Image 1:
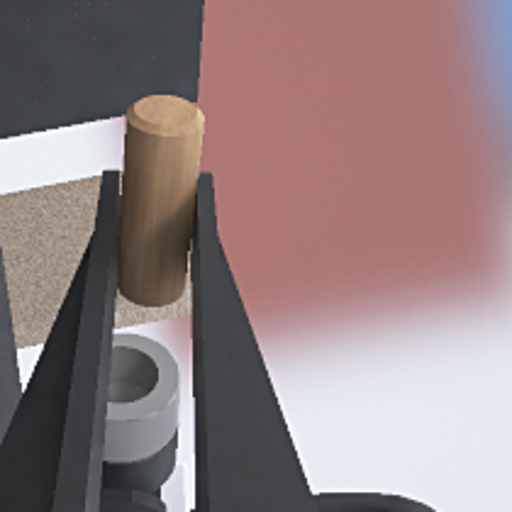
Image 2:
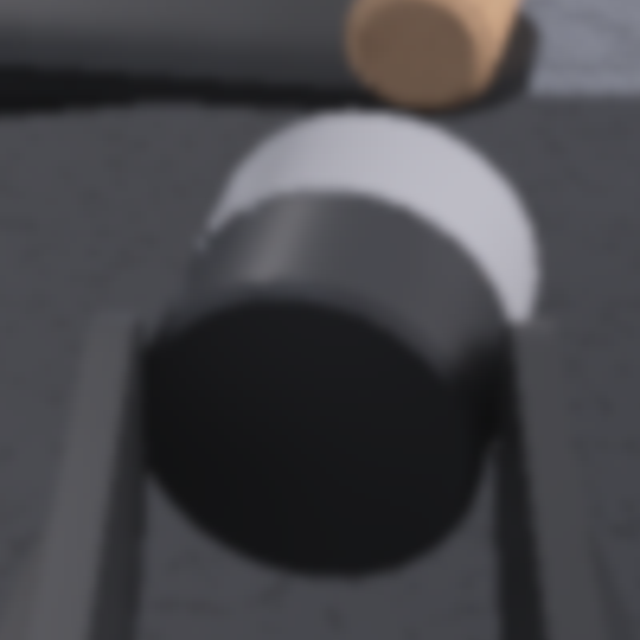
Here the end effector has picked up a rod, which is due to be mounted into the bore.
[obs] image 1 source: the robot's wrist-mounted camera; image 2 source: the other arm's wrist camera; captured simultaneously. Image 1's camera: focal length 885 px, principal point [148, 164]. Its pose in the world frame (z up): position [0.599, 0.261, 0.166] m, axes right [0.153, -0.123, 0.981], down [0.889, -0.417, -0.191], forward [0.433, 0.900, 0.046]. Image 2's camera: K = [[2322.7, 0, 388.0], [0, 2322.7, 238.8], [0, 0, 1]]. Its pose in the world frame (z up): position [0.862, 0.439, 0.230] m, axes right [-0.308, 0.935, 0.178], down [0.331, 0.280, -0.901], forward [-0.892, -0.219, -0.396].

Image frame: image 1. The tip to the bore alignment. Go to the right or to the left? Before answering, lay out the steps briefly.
Tip at [150, 289], bore at [120, 373]
Gap along the axis ≈ 23.1 mm
Pushed straight in, it lands at [147, 379]
Its miss has a component of 27.3 px to the right
Scale that way ≈ 5.13 px/mm
Offset = 27.3 / 5.13 = 5.3 mm
Answer: Left
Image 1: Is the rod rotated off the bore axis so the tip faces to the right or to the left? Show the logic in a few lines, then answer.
Tip at [150, 289]
30 mm back along its center line: [162, 146]
If it were straight, that would be at [154, 147]
The difference has a component of 8.6 px to the right
At about 6.18 px/mm, that's 8.6 / 6.18 = 1.4 mm
Its rear end leans asin(1.4 / 30) = 3° that way, so its tip points to the left
Answer: Left
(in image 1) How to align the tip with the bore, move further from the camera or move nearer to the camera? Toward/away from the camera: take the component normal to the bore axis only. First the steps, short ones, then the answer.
Image 1: tip at [150, 289], bore at [120, 373]
Image 2: tip at [417, 52], bore at [376, 254]
Let g be the gap along the axis, d the offset away from image 1's camera, and s the offset to the right in image 1
s ≈ 5.3 mm
In image 1 it looks 14.8 mm out along the axis: 0.69 g + 0.72 d - 0.02 s = 14.8
In image 2 it looks -3.0 mm across the axis (right is positive): 0.95 d - 0.31 s = -3.0
Solving: g = 23.1 mm, d = -1.4 mm
Answer: Further
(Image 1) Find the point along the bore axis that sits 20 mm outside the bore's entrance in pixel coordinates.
[120, 296]
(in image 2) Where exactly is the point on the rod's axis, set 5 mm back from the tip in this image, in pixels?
[429, 23]
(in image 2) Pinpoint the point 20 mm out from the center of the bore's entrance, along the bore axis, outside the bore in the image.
[426, 129]
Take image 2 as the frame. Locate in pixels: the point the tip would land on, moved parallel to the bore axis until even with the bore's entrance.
[358, 190]
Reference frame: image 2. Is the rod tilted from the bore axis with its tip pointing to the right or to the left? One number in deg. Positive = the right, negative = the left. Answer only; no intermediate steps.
0
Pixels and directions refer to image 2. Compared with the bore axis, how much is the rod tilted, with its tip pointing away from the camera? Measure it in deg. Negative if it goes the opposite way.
+3
